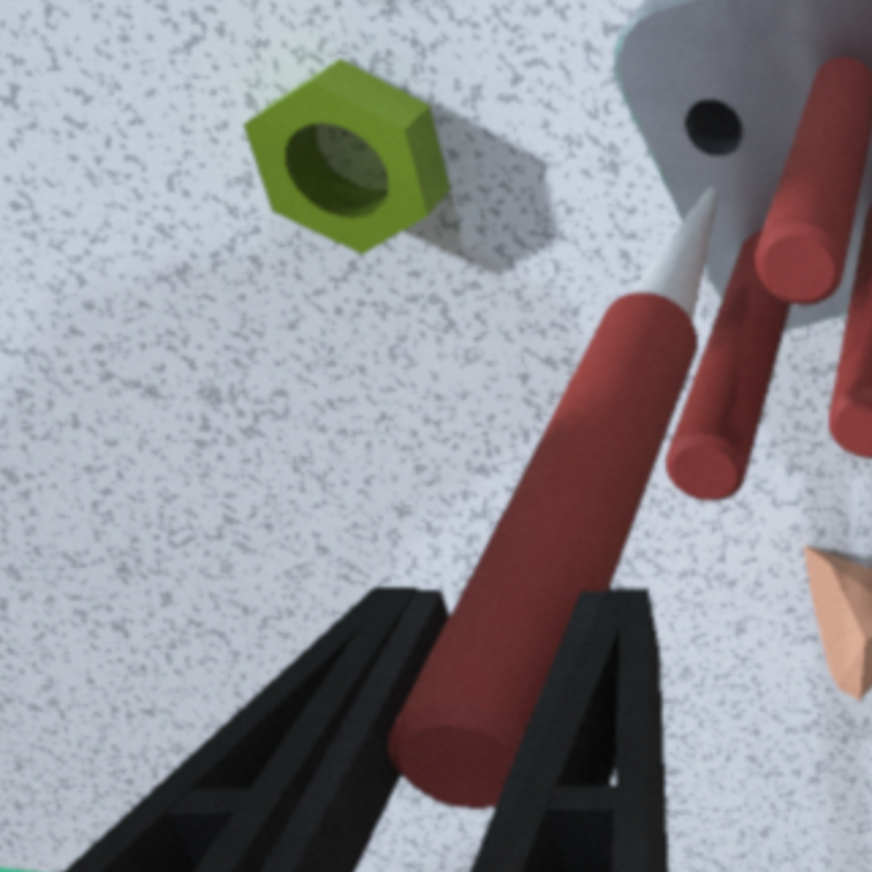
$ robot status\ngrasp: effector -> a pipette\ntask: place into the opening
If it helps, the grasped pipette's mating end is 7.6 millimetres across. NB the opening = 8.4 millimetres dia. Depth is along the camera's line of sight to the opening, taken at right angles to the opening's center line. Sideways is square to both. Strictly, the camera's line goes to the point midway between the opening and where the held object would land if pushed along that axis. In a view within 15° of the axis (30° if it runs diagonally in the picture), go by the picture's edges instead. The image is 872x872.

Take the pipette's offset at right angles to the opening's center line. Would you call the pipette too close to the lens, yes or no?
Yes
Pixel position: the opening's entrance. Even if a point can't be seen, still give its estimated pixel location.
x=714, y=128
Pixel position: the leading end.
x=712, y=193
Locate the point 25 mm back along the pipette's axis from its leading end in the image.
x=676, y=275
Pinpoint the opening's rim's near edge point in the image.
x=725, y=103
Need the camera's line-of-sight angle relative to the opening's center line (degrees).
21
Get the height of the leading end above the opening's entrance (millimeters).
37.2
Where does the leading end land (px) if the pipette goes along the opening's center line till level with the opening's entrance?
x=752, y=102
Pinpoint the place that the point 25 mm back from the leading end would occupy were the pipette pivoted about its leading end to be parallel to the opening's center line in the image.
x=676, y=275
